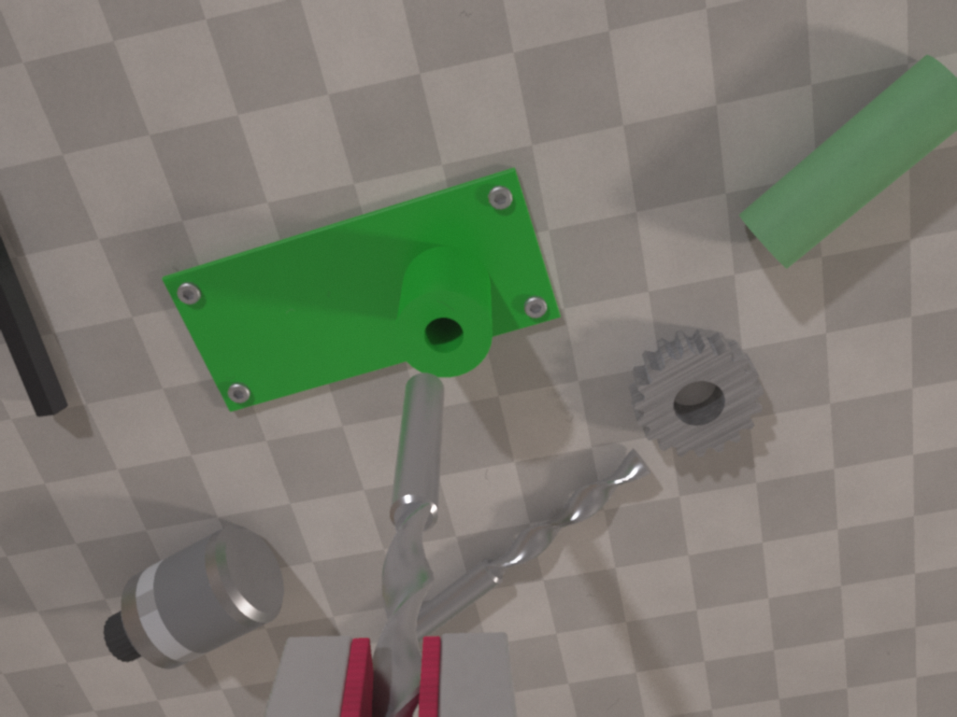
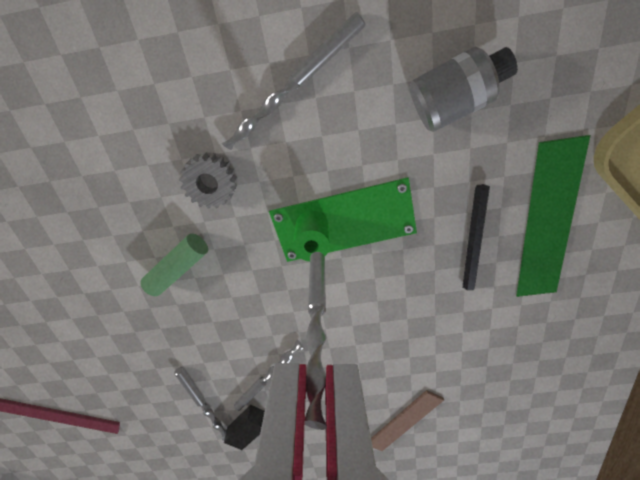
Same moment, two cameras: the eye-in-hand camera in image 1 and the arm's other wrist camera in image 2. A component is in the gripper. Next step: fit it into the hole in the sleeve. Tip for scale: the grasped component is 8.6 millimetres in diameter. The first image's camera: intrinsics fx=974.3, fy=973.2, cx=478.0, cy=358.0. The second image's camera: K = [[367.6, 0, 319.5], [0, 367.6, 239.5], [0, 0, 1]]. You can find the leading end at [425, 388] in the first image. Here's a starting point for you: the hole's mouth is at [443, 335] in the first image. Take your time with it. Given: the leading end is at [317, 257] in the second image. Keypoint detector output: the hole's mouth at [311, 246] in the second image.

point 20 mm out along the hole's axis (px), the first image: [441, 376]
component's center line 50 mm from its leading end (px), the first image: [412, 530]
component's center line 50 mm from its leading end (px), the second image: [316, 316]
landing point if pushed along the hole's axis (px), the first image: [428, 350]
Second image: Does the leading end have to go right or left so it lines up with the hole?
left
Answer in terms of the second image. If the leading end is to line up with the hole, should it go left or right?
left
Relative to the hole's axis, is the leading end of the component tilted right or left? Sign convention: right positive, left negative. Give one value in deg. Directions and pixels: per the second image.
0
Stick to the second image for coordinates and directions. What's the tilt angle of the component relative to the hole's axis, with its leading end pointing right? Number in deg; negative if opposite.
0
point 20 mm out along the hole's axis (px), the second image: [310, 264]
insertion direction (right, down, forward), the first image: [0.00, -0.47, 0.88]
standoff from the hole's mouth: 18.2 mm
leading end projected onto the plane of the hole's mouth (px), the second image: [317, 241]
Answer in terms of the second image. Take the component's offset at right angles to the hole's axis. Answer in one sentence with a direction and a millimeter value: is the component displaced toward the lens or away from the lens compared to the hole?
It is displaced 3.8 mm toward the lens.
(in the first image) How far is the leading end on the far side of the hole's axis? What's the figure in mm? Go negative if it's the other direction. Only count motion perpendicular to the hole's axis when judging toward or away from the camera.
4.2
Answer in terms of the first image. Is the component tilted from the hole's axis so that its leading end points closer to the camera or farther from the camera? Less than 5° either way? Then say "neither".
neither
